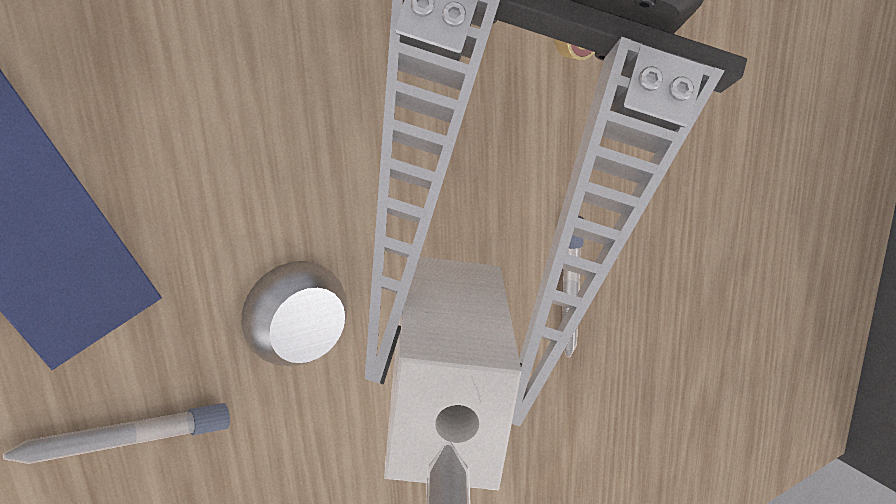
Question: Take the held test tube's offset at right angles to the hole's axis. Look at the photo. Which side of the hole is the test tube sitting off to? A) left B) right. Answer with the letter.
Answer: A
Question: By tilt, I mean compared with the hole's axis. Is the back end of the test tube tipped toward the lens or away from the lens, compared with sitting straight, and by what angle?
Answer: Away from the lens, 8.5°
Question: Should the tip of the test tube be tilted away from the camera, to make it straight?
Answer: Yes
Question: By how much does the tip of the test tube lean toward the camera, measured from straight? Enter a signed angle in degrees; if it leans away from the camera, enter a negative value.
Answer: 8.5°
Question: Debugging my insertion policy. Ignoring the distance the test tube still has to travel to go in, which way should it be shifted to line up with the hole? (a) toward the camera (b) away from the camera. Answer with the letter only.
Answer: b
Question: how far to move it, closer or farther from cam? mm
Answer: farther, 1.5 mm
